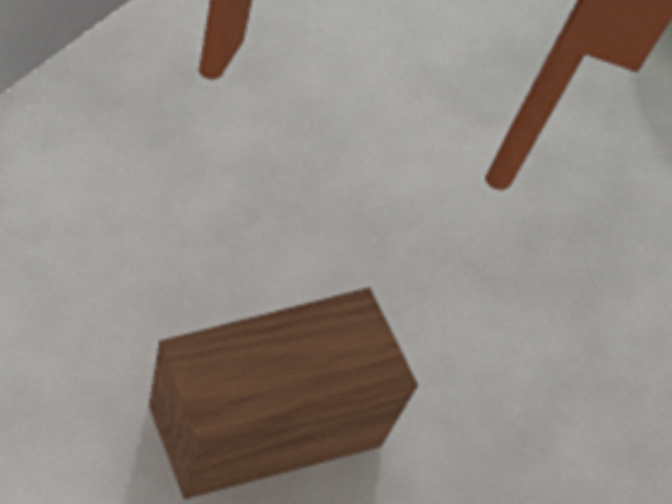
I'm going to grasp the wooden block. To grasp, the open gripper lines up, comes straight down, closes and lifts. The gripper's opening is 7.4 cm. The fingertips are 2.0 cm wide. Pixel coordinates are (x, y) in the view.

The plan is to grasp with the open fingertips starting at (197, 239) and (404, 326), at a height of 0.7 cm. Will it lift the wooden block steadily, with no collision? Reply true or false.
false
